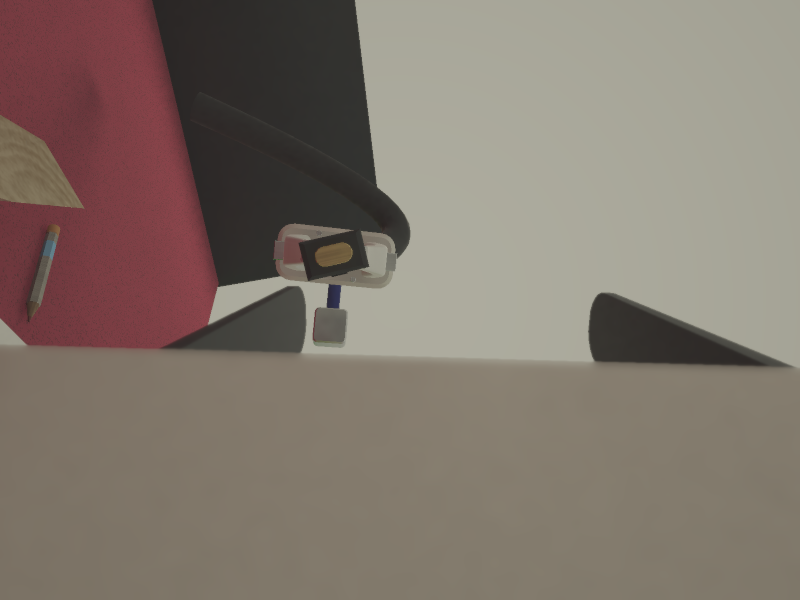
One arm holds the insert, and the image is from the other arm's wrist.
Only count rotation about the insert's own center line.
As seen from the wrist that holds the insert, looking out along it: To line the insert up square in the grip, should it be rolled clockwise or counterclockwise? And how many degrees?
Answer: Counterclockwise, 19 degrees
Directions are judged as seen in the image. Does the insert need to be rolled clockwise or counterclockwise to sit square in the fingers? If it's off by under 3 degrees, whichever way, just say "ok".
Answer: Clockwise
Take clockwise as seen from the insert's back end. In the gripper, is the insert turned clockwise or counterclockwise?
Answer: Clockwise
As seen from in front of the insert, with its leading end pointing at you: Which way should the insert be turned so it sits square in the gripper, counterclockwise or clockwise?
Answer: Clockwise
